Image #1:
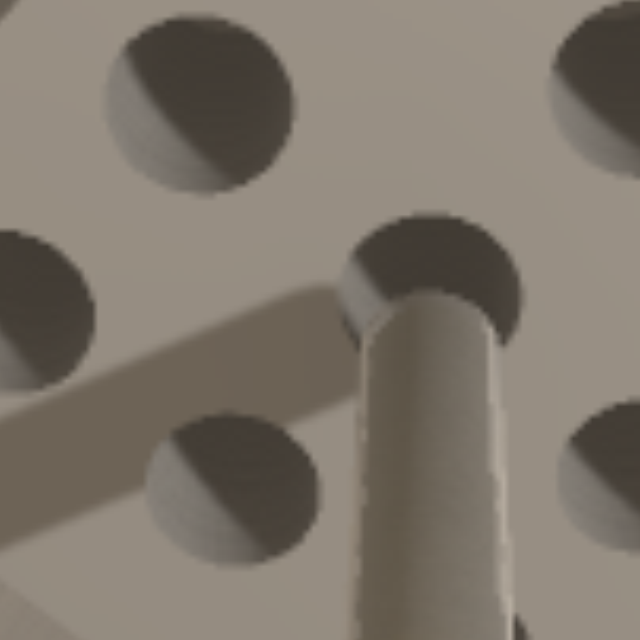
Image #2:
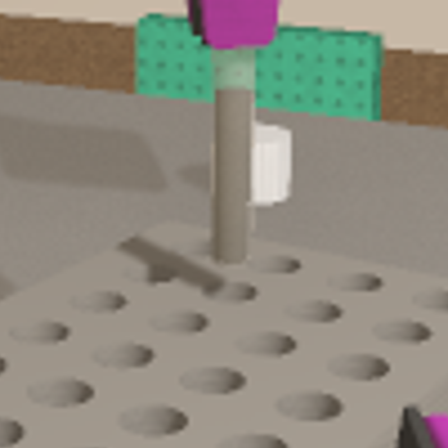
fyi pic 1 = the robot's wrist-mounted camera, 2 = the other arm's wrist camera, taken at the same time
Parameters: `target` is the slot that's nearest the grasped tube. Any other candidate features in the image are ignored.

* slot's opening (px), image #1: (430, 298)
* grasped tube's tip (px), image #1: (429, 347)
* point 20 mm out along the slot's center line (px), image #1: (430, 437)
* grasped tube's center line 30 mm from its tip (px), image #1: (429, 584)
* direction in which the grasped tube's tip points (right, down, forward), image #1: [0.00, -0.43, 0.90]
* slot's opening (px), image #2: (229, 292)
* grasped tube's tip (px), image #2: (230, 262)
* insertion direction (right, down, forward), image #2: [0.03, 0.97, 0.26]
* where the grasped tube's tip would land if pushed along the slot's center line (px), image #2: (229, 292)
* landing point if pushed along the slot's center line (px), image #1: (429, 298)
